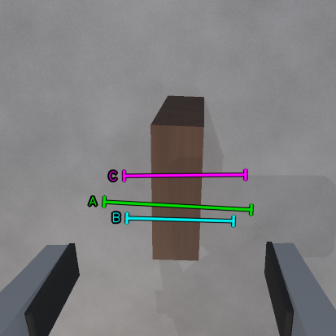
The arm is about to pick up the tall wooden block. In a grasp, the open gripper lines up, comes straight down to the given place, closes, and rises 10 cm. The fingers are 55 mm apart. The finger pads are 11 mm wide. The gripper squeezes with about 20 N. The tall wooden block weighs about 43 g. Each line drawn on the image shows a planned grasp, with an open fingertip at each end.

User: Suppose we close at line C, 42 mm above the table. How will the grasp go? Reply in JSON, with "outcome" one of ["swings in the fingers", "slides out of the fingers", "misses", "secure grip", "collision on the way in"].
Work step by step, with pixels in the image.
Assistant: Open fingertips: (124, 175) and (245, 174)
Way in: clear.
The fingers overlap it by 22 mm from their tips.
Width at the pads: 19 mm
Once gripped, the pads press on it head-on.
Weight: about 43 g
Center of mass: (181, 168), 1 mm horizontally from the middle of where it's gripped
The pads can hold that.
Answer: {"outcome": "secure grip"}
